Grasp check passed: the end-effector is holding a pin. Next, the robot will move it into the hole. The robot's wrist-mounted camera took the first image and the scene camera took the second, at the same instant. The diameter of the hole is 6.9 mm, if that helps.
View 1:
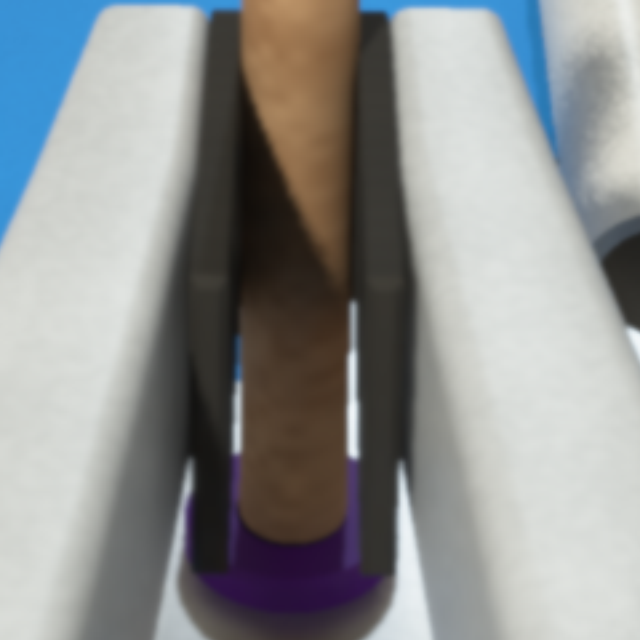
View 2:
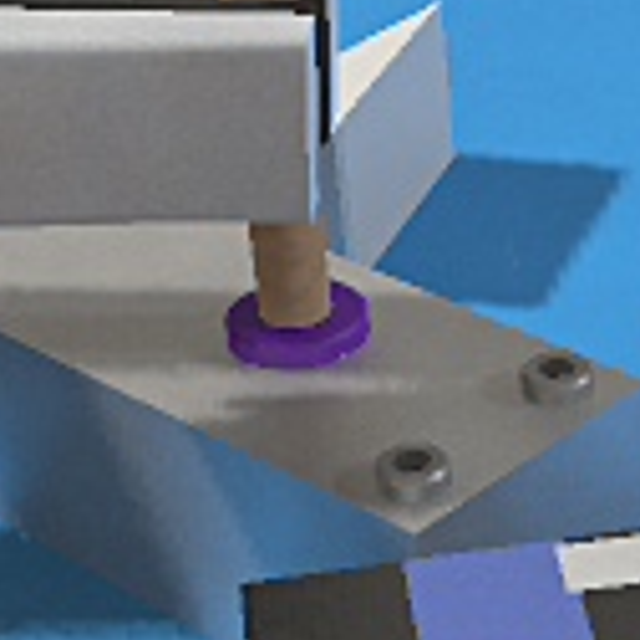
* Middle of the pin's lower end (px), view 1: (293, 506)
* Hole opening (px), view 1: (291, 508)
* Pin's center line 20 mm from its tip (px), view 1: (297, 235)
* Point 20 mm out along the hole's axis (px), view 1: (293, 237)
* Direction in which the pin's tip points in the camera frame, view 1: [-0.01, 0.91, 0.41]
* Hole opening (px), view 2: (295, 310)
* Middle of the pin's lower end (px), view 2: (295, 309)
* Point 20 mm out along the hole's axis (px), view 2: (272, 114)
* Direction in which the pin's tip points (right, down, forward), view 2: [0.10, 0.89, 0.44]
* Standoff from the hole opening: 0.02 cm
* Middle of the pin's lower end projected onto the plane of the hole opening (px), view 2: (295, 311)
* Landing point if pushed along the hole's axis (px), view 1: (293, 508)

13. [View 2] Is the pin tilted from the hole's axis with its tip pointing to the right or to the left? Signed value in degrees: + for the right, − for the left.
0

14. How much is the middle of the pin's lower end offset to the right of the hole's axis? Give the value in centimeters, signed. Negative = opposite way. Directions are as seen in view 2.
0.00

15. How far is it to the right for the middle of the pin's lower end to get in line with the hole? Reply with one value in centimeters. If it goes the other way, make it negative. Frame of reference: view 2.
0.00

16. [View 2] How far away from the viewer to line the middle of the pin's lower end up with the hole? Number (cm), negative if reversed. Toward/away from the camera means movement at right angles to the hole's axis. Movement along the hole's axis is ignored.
0.01
